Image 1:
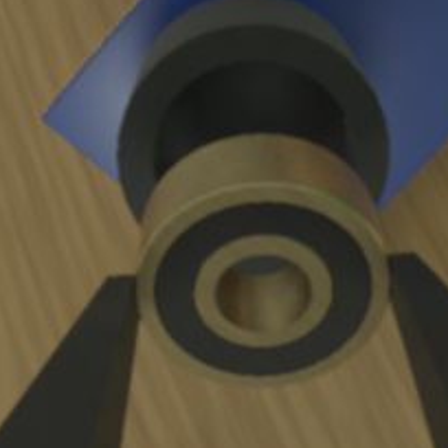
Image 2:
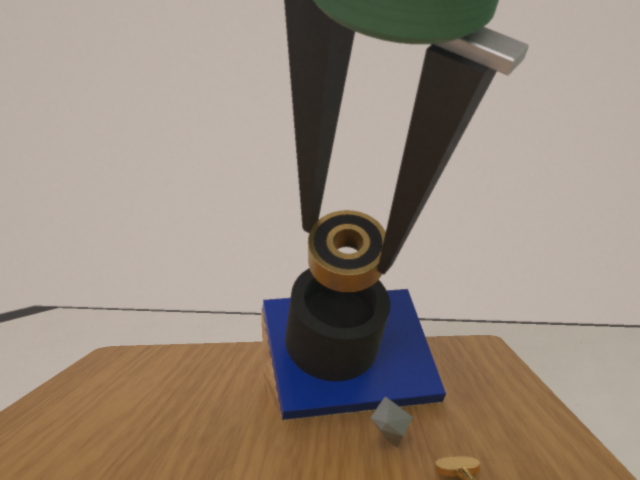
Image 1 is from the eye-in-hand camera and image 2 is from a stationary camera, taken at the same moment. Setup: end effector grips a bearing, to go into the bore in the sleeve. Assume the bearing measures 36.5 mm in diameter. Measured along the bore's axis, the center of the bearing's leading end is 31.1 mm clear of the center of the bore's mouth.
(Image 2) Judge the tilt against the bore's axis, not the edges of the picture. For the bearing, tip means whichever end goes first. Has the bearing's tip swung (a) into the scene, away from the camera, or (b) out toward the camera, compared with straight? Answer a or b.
a
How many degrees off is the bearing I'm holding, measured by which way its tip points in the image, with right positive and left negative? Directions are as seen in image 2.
4°
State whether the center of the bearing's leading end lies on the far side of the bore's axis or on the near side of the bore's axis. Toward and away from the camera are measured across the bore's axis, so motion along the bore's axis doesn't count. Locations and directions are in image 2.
near side
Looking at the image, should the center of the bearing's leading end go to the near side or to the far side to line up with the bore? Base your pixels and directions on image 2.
far side
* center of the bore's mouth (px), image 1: (253, 159)
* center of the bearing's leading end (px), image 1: (259, 239)
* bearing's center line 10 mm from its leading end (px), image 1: (262, 277)
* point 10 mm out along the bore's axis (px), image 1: (255, 177)
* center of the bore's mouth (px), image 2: (340, 298)
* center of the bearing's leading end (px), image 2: (346, 259)
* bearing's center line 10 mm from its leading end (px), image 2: (347, 246)
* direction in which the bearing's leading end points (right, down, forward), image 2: [-0.01, 0.60, 0.80]
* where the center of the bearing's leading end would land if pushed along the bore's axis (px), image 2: (338, 301)
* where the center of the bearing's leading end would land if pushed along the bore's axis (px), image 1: (254, 172)
